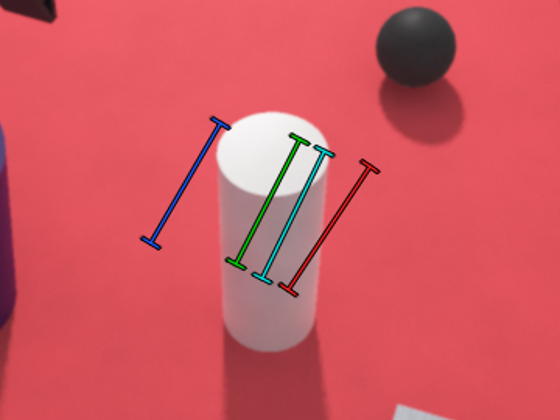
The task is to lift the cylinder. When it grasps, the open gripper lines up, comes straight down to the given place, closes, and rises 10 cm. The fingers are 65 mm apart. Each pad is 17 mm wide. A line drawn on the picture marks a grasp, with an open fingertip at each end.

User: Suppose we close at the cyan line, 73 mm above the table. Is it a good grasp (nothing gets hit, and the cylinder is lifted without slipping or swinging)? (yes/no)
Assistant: yes
